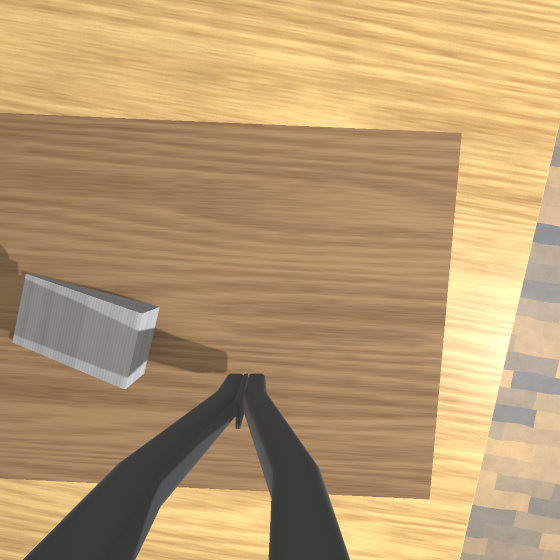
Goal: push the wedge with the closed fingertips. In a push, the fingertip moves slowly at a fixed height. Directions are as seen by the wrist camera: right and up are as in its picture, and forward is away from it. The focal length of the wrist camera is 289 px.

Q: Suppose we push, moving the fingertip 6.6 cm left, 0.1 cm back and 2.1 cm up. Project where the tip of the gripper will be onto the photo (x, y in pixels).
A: (120, 345)

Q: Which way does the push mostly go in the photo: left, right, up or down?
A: left

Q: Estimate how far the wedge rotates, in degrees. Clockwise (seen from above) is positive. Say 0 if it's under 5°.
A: 0

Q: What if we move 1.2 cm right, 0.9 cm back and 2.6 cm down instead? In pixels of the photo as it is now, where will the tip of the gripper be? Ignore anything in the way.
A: (267, 444)
